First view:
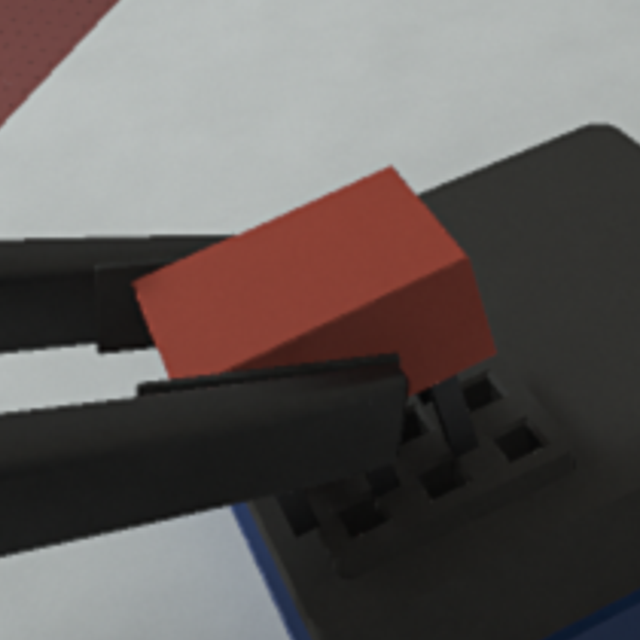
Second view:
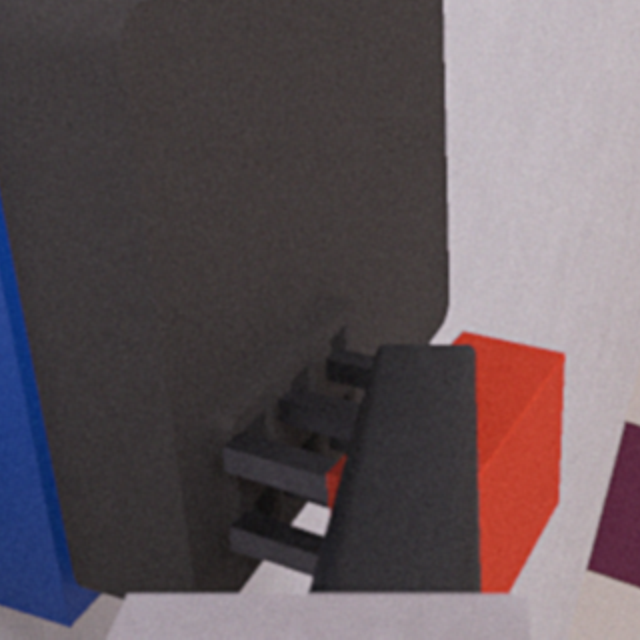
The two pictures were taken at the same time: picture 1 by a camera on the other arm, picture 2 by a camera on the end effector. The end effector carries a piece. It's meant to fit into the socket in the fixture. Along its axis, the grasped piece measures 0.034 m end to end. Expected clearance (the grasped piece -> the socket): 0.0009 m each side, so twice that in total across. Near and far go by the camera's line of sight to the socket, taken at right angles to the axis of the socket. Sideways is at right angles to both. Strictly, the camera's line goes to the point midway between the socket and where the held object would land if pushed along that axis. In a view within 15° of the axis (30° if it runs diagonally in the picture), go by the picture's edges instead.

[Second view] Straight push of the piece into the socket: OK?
Not yet. Swing the piece's rear end 2.8° up in the image and 3.1° farther from the camera, pivoting on its leading end. Turn it 2.2° counterclockwise, as seen from its rear end. Shift the piece 2.9 mm up in the image and 6.8 mm farther from the camera. Then push it straight in.
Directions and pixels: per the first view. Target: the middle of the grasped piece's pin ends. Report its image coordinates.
(369, 456)
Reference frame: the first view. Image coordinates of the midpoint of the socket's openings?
(422, 449)
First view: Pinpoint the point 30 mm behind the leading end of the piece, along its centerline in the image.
(303, 296)
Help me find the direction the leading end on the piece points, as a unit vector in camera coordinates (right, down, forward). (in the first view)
[0.24, 0.74, 0.63]
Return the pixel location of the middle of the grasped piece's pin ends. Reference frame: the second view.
(288, 441)
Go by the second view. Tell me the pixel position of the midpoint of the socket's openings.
(307, 423)
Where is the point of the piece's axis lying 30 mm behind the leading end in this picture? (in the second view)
(484, 497)
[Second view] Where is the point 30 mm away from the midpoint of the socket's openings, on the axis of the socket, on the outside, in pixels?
(499, 465)
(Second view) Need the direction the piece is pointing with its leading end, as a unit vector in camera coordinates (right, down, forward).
[-0.92, -0.13, 0.38]
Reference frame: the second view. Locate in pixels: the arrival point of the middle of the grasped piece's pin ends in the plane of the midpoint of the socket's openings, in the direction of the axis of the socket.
(281, 439)
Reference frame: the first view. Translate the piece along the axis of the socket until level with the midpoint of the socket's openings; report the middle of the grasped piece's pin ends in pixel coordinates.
(370, 461)
